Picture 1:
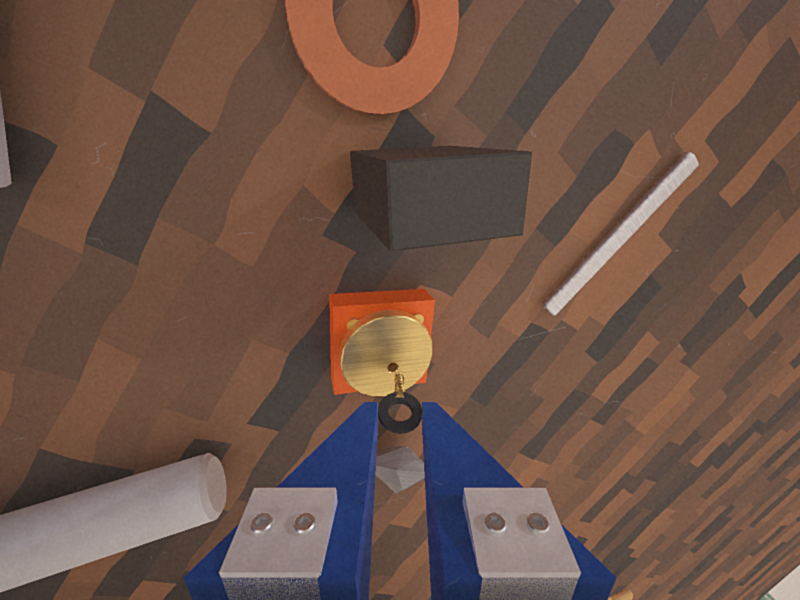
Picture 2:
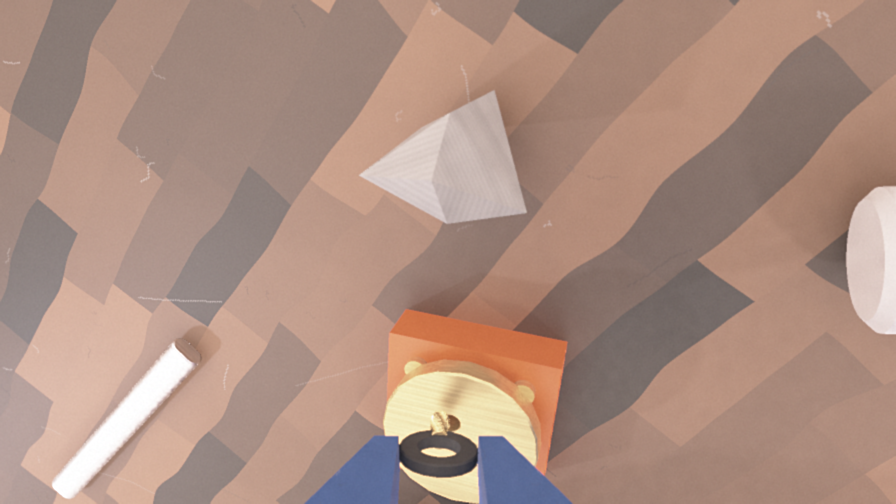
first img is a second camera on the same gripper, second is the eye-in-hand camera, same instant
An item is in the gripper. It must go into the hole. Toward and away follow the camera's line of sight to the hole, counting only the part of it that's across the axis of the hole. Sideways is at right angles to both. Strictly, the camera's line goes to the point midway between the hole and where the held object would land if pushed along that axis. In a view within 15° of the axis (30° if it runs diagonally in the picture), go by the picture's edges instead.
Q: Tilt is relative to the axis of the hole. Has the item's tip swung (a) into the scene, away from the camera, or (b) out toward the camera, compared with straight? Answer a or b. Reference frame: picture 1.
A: b
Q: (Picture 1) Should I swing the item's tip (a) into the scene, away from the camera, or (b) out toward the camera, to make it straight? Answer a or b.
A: a
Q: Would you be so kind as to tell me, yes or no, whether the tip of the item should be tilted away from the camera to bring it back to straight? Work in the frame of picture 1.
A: Yes
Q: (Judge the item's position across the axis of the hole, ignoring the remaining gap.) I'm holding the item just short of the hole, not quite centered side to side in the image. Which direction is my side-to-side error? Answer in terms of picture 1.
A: Rightward.
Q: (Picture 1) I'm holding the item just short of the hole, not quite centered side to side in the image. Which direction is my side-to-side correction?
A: Leftward.
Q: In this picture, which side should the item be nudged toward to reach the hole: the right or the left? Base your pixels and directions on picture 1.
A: It should be nudged toward the left.
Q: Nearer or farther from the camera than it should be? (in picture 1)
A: farther
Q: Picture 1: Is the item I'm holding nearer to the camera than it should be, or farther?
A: It's farther than it should be.
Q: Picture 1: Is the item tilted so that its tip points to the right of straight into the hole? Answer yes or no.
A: yes
